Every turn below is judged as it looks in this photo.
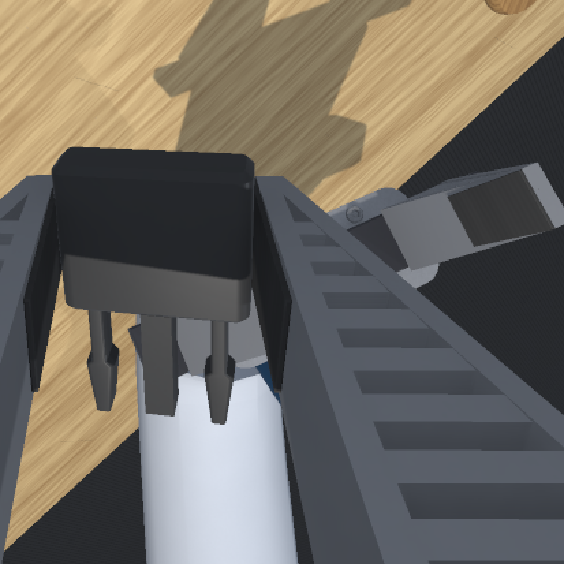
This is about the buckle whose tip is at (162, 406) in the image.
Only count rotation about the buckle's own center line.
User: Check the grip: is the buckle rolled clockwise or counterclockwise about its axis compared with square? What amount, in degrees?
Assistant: Clockwise, 10 deg
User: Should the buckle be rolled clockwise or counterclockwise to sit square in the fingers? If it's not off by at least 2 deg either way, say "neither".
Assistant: Counterclockwise
